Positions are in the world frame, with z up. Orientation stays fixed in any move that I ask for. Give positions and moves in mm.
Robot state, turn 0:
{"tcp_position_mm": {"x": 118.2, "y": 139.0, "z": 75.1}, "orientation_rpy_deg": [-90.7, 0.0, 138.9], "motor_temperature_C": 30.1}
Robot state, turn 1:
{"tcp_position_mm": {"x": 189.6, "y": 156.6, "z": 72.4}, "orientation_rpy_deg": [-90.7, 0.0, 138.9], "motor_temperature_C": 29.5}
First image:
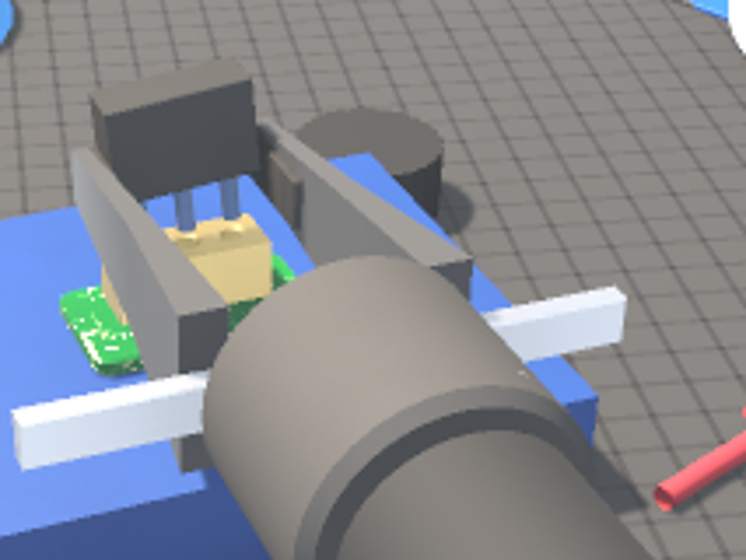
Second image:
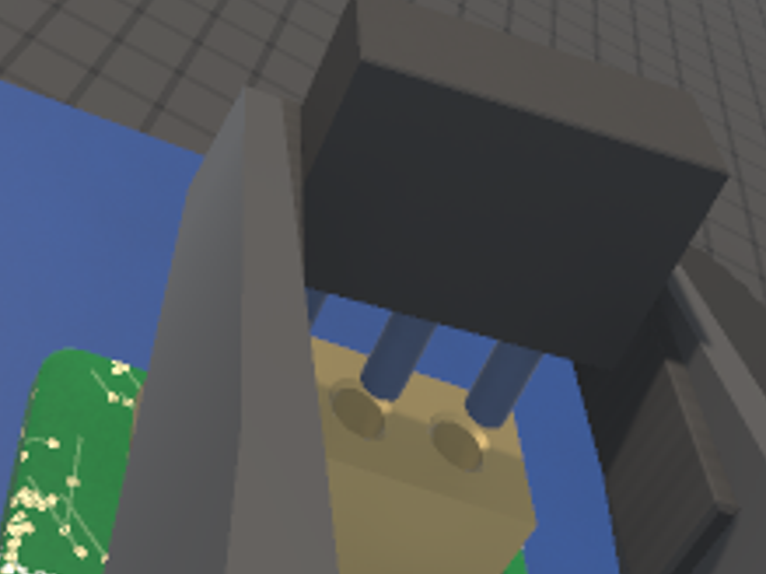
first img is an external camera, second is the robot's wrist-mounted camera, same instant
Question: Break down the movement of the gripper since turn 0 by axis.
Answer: {"x": 71.4, "y": 17.6, "z": -2.7}
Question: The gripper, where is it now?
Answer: {"x": 189.6, "y": 156.6, "z": 72.4}
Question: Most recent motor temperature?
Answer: 29.5 C
